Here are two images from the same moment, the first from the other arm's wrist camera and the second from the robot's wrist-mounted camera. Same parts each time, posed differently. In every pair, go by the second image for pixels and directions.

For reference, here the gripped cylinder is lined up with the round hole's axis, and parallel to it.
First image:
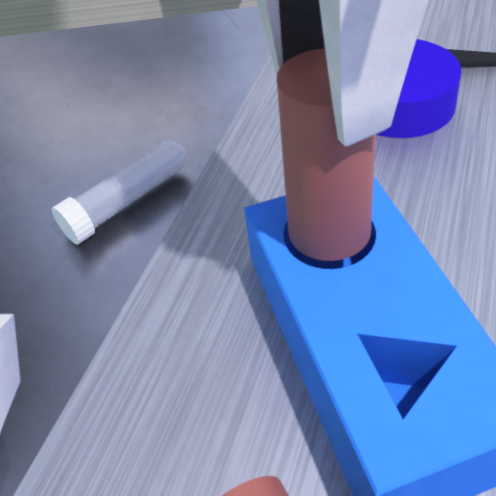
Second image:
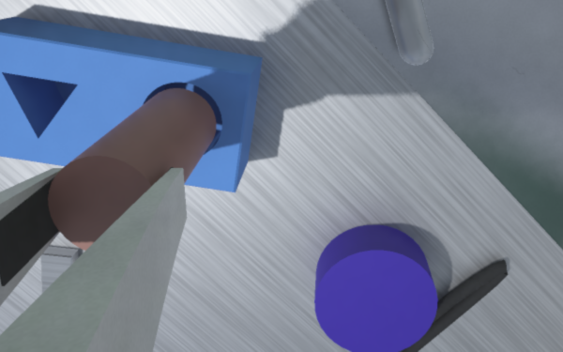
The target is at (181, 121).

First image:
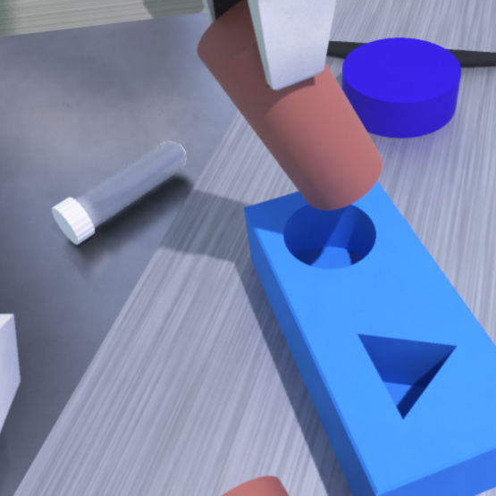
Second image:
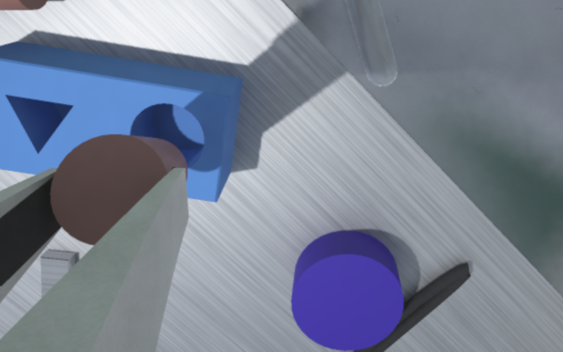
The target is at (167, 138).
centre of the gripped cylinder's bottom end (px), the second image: (149, 174)

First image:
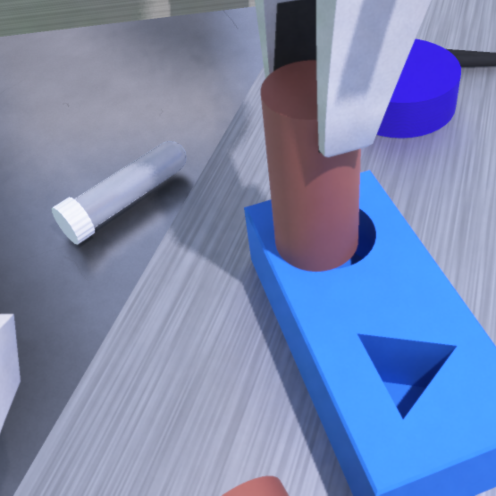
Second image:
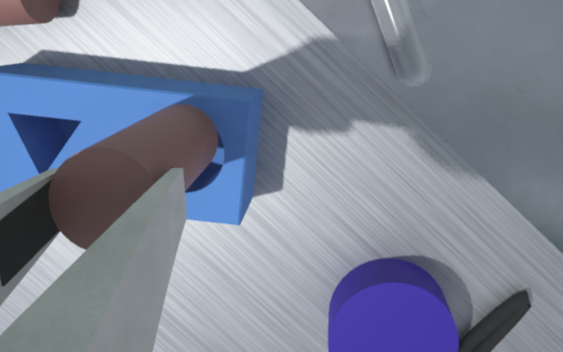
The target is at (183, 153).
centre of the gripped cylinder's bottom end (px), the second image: (181, 139)

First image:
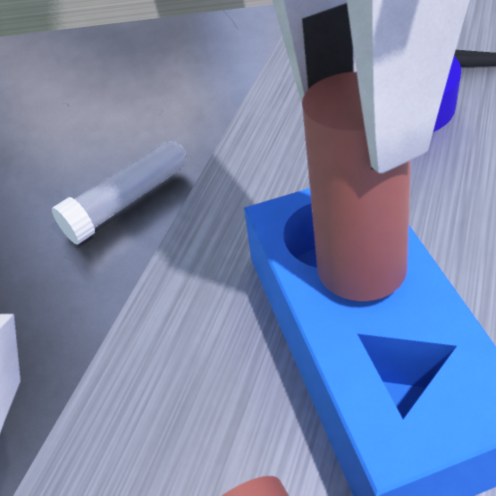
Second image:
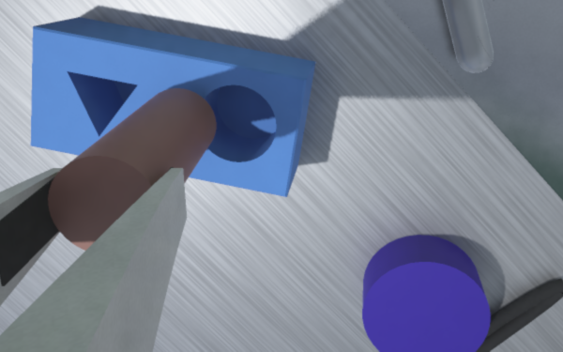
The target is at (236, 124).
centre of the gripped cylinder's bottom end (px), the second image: (179, 123)

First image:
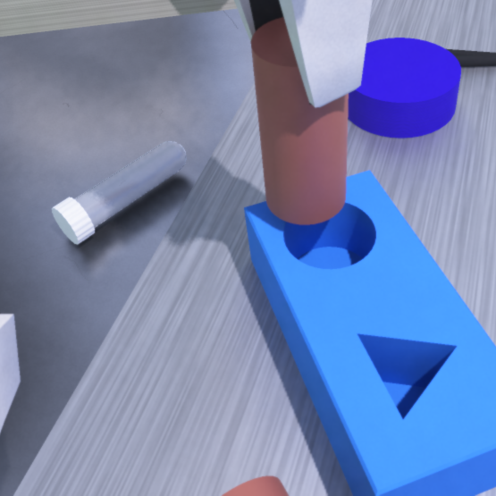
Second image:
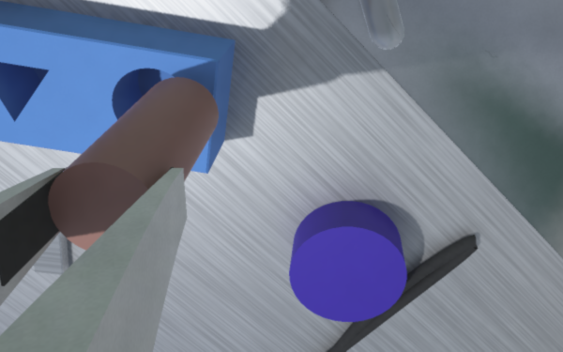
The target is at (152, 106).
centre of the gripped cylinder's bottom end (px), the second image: (181, 111)
